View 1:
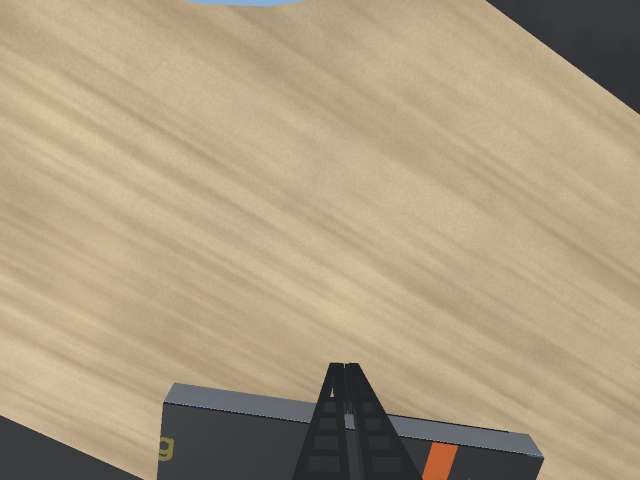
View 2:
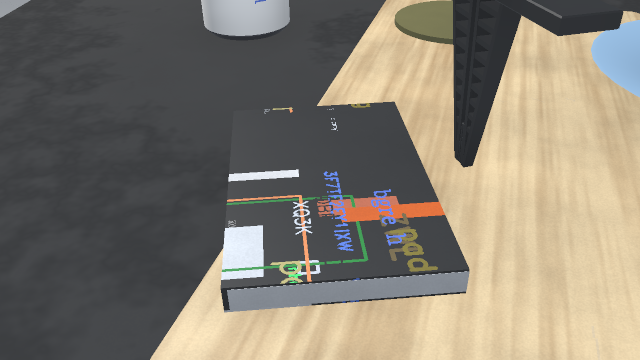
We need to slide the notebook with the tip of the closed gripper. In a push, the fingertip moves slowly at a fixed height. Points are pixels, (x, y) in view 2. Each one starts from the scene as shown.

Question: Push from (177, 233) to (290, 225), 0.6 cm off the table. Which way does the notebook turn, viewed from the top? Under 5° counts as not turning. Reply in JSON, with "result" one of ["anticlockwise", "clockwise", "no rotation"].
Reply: {"result": "anticlockwise"}

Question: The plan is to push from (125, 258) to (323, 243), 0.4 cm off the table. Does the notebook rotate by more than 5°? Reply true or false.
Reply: true

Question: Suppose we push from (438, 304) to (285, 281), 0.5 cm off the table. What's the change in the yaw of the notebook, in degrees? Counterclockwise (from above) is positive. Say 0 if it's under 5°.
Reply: -12

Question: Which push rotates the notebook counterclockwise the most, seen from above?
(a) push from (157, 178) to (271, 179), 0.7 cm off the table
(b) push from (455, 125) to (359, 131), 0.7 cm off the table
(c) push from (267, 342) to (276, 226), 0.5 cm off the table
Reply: (b)

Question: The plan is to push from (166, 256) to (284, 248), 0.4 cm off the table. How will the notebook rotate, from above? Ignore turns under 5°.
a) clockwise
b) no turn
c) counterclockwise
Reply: c

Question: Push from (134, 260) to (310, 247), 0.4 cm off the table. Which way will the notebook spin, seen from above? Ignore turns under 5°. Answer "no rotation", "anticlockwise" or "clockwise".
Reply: anticlockwise
